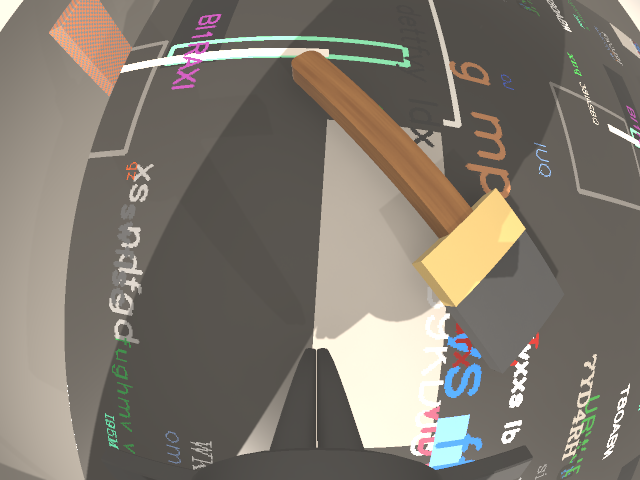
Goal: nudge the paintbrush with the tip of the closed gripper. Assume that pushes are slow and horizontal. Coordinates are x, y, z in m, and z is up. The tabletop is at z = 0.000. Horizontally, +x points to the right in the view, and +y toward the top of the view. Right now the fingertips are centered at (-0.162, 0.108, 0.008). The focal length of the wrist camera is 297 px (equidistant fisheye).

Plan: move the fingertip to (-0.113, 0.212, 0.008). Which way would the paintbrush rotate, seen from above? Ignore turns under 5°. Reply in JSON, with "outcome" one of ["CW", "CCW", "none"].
{"outcome": "CW"}

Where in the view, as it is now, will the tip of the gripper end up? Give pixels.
(415, 131)

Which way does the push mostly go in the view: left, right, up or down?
up

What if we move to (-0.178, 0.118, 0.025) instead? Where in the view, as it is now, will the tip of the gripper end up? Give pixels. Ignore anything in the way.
(271, 337)

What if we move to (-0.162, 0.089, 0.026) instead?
(316, 412)

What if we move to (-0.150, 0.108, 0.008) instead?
(344, 352)
